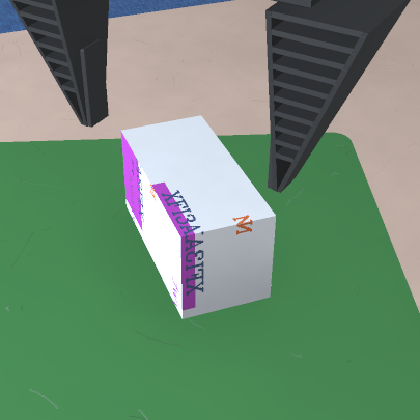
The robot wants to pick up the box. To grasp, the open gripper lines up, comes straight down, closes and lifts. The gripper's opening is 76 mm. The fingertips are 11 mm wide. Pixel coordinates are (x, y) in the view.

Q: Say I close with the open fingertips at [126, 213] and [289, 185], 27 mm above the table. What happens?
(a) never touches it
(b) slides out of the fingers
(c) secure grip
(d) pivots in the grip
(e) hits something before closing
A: c
